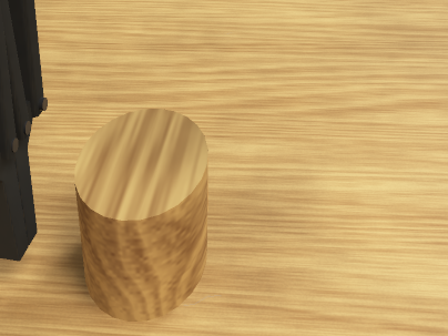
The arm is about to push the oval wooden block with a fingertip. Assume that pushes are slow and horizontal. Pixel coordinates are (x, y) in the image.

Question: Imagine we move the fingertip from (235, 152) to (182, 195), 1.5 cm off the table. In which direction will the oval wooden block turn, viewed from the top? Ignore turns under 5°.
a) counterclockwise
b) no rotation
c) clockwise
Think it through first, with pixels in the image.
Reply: In the image, it goes mostly left.
The center of mass is at (144, 210). Projected to the push's height, it's at (145, 225).
The push's line passes through the center of mass.
Pushing left, through the center of mass, slides it with almost no turn.
Answer: b
